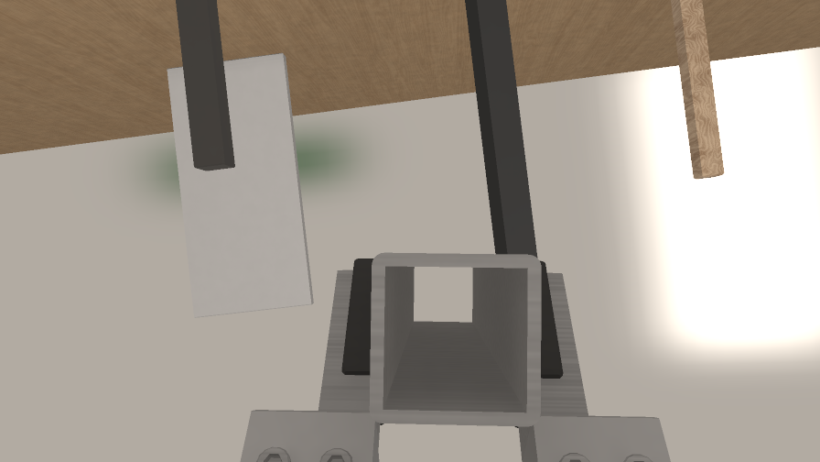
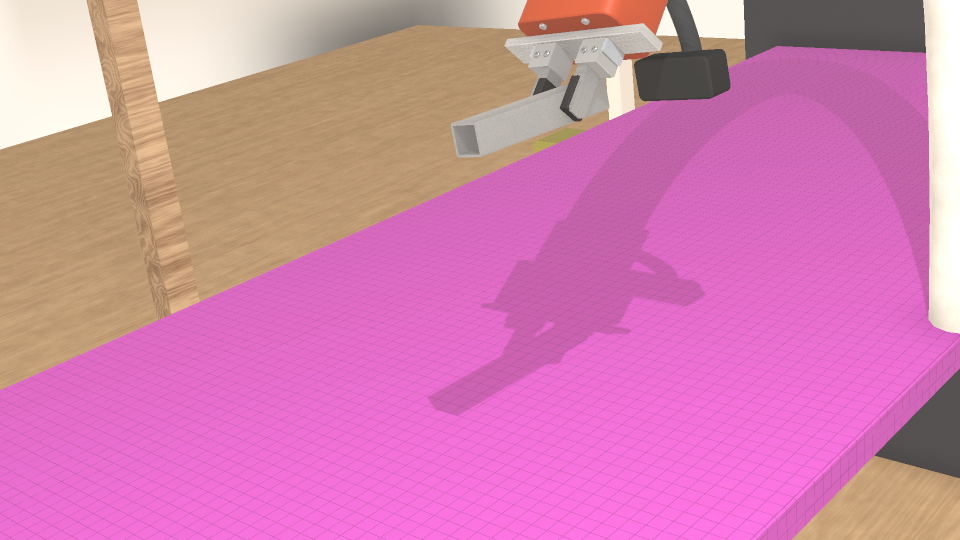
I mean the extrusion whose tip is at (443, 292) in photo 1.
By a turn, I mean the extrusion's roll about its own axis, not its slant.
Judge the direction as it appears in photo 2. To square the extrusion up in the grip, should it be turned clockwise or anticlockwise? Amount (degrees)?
0.0 deg
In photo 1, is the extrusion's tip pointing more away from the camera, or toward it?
away
